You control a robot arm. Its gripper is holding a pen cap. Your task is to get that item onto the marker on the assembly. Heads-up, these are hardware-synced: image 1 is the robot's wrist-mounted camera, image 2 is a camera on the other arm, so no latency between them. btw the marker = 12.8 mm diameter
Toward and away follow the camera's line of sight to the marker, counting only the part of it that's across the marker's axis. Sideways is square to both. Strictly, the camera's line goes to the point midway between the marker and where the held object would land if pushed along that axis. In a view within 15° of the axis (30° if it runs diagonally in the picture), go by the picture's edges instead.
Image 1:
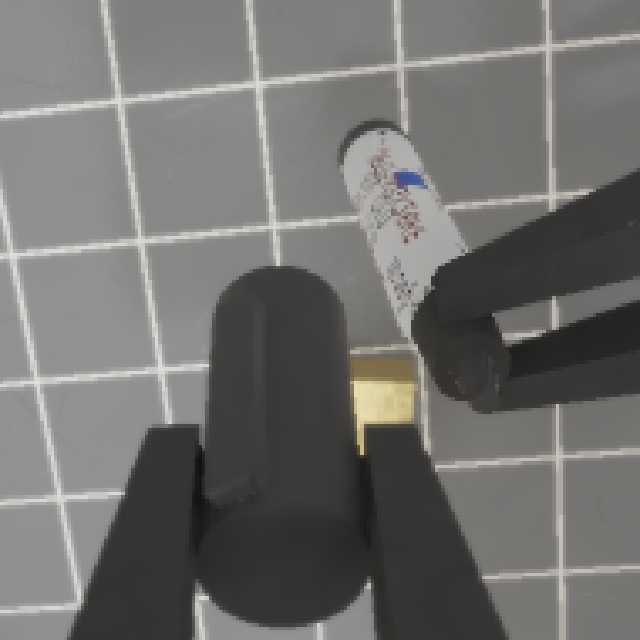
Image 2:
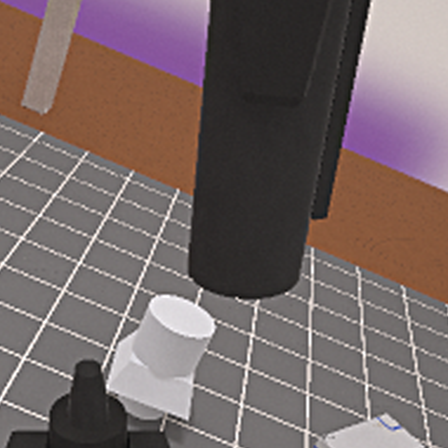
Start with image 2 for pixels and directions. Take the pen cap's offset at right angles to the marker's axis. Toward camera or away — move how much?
25 mm toward the camera.
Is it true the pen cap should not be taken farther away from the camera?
Yes
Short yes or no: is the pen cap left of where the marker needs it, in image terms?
No
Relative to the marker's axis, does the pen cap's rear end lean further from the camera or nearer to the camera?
Further
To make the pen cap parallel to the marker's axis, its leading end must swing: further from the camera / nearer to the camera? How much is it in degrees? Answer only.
Further, 5.7°
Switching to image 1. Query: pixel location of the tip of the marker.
[487, 402]
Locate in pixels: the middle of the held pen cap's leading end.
[278, 324]
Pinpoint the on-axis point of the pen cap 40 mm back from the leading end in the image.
[282, 530]
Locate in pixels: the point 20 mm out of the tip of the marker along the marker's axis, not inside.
[527, 488]
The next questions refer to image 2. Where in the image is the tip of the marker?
[88, 368]
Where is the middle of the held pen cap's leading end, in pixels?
[242, 273]
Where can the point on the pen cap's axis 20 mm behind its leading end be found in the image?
[260, 144]
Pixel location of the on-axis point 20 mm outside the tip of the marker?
[89, 240]
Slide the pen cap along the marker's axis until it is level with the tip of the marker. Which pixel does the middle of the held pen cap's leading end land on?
[241, 278]
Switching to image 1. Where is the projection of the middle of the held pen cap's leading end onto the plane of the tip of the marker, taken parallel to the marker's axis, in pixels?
[278, 320]
